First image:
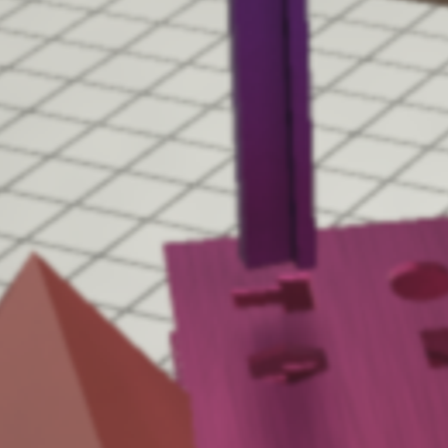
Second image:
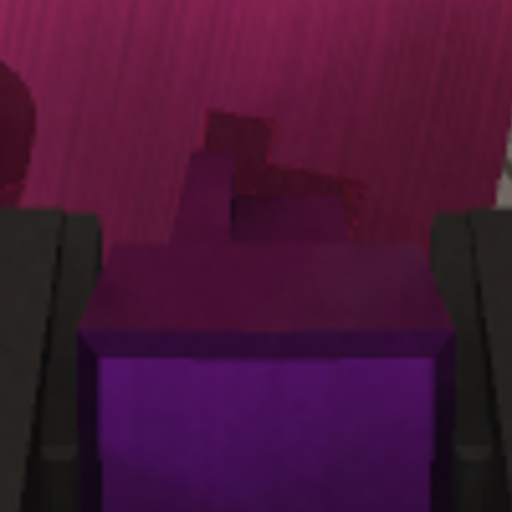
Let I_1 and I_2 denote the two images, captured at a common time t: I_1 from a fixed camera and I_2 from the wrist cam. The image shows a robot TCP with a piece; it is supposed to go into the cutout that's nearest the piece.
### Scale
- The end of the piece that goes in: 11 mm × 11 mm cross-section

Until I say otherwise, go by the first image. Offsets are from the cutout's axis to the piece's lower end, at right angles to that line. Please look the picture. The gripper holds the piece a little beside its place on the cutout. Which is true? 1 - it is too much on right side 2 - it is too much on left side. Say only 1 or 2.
1
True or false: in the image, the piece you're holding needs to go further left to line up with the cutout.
True
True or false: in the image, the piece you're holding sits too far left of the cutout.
False
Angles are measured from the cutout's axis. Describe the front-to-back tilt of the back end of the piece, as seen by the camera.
Leaning toward the camera
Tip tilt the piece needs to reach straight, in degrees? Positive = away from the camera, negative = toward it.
-4°
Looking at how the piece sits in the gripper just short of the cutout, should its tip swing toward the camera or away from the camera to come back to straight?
Its tip should swing 4° toward the camera.
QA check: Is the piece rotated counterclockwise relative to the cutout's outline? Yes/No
Yes
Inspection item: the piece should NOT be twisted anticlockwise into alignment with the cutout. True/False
True
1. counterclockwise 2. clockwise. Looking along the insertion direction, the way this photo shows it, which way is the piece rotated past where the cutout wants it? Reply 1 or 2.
1
